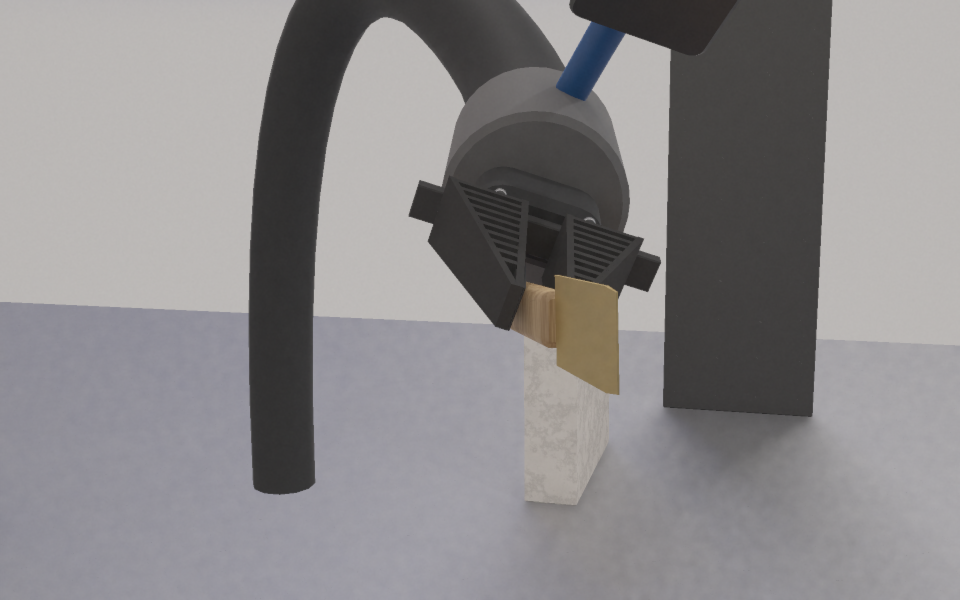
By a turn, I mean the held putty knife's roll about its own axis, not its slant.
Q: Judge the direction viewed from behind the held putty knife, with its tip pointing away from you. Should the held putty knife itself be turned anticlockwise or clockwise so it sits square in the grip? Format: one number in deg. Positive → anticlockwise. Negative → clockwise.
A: 19

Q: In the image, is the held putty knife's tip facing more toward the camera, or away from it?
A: Toward

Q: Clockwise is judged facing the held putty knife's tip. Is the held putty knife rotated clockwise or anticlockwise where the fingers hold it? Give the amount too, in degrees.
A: Anticlockwise, 19°
